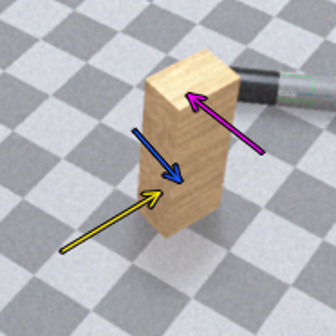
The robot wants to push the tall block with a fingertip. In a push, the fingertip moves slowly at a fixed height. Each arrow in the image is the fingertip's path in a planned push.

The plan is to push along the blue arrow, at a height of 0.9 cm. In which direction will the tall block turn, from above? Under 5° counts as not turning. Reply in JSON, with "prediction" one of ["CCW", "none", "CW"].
{"prediction": "CW"}
